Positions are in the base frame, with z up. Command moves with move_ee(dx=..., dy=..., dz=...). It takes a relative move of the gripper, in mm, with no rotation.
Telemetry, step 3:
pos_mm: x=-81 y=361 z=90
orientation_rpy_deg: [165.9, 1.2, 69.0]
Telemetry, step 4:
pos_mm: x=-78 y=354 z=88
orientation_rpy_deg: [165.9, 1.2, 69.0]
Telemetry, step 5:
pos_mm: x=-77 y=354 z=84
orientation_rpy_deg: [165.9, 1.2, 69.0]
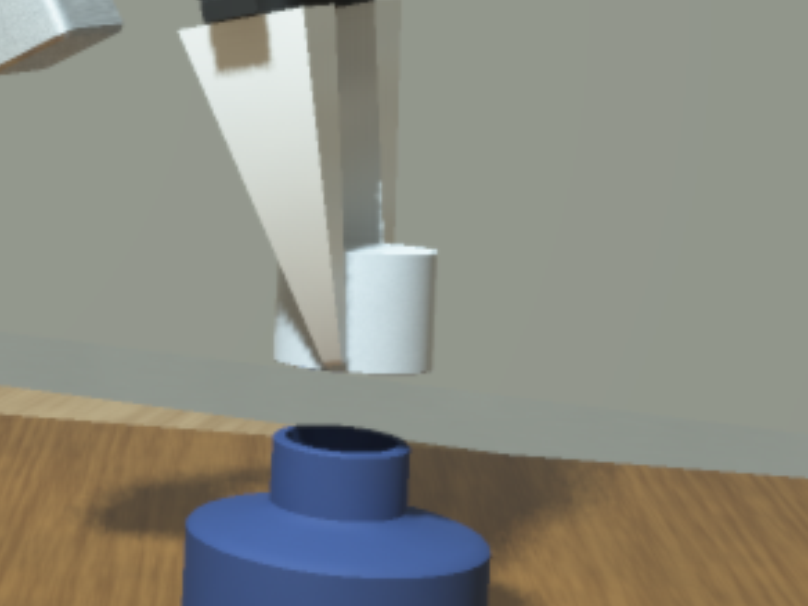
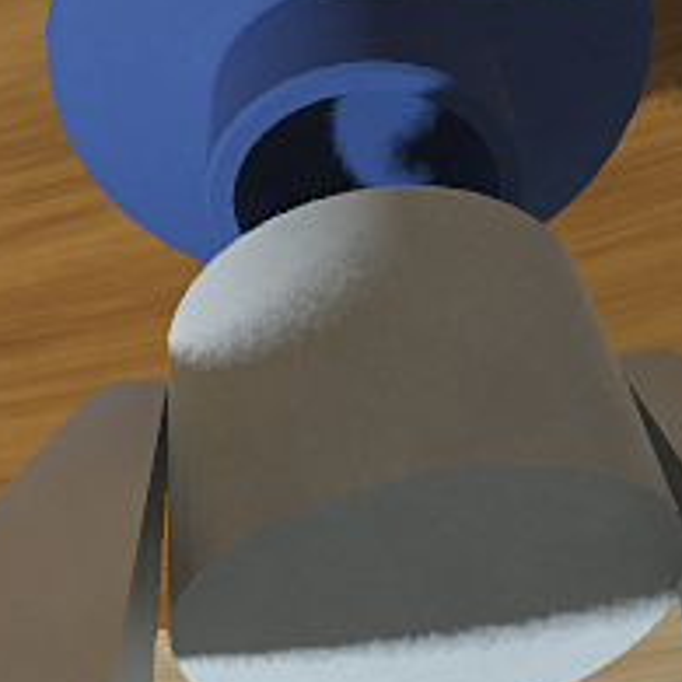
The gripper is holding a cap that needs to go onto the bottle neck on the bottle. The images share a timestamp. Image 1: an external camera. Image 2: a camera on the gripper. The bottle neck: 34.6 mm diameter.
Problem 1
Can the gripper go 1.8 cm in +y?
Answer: move_ee(dx=0, dy=18, dz=0)

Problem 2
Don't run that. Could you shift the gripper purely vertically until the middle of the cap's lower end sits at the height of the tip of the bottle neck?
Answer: move_ee(dx=0, dy=0, dz=-20)

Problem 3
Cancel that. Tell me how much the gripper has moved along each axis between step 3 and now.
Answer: x=4 y=-7 z=-6
